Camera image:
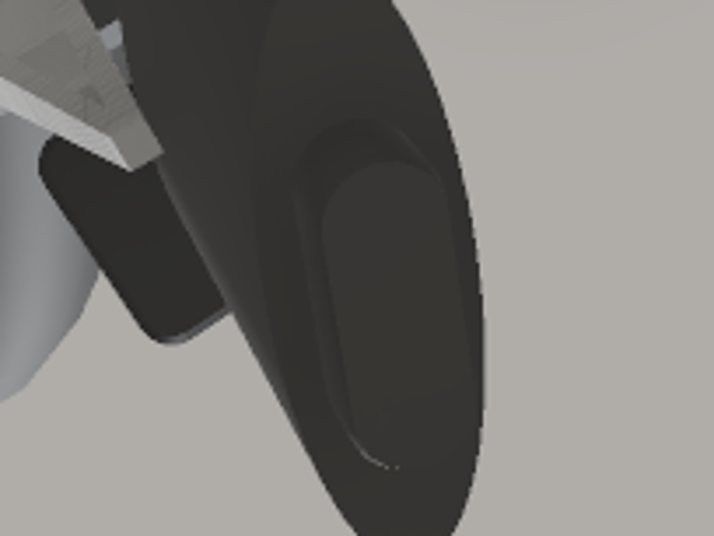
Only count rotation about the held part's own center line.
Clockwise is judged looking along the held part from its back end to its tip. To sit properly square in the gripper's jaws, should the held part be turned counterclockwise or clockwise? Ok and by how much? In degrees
Clockwise, 18.8°

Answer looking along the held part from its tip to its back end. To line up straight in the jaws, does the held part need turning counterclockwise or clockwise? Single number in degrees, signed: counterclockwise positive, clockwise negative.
18.8

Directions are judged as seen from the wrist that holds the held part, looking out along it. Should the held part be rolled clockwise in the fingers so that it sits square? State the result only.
Yes

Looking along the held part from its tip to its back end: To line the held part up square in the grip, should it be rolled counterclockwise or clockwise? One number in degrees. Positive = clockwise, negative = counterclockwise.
-18.8
